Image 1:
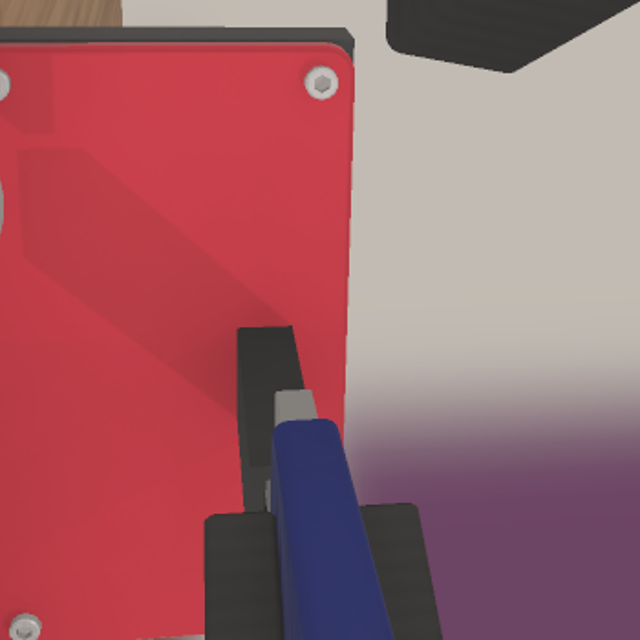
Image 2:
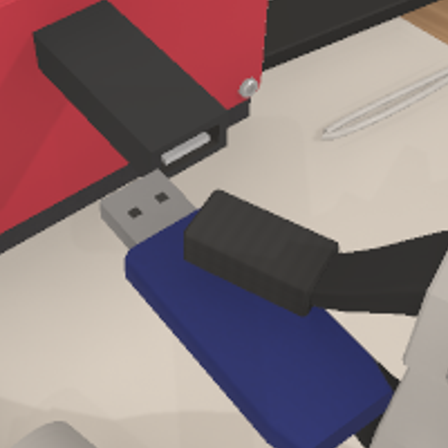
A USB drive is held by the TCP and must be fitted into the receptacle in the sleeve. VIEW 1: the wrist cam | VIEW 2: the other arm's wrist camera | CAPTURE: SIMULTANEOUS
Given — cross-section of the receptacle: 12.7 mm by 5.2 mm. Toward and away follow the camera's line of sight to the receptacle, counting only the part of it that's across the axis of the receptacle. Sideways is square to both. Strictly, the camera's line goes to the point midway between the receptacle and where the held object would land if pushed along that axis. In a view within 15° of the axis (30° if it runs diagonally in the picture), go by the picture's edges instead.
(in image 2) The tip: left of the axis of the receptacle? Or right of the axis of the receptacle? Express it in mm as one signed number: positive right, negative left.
-12.6

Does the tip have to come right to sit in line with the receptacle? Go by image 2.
Yes

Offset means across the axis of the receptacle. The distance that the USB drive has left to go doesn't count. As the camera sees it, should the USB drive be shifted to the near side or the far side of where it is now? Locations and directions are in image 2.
the far side

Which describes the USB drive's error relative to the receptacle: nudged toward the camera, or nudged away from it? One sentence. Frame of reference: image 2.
It's nudged toward the camera.

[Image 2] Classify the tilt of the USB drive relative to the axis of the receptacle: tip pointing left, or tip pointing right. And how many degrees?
0°

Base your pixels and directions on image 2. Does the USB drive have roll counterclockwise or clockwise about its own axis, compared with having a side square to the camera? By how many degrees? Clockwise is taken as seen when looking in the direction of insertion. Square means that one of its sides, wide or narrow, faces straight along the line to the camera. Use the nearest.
24° clockwise

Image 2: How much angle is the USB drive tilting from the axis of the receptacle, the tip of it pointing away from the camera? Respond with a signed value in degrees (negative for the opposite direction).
+1

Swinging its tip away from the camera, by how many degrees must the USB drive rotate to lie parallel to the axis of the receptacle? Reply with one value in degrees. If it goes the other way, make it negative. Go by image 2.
-1
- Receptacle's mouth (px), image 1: (284, 521)
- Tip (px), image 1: (292, 432)
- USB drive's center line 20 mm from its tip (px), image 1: (312, 537)
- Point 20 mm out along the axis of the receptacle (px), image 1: (299, 637)
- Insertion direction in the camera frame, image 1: [-0.13, -0.25, 0.96]
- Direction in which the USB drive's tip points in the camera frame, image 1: [-0.14, -0.24, 0.96]
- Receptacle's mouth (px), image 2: (190, 149)
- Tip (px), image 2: (129, 192)
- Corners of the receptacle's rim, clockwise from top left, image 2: (160, 155), (219, 123), (218, 143), (161, 175)
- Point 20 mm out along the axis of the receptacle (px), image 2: (264, 221)
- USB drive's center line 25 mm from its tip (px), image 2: (221, 292)
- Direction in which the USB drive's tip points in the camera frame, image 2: [-0.59, -0.62, 0.51]
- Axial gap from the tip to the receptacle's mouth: 2.1 mm
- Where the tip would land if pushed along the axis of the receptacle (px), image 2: (122, 184)
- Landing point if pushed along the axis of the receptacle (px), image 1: (291, 422)

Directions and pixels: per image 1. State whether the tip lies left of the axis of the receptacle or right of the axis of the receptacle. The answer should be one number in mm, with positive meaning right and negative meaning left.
+2.7

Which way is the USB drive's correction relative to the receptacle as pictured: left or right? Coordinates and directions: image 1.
Left
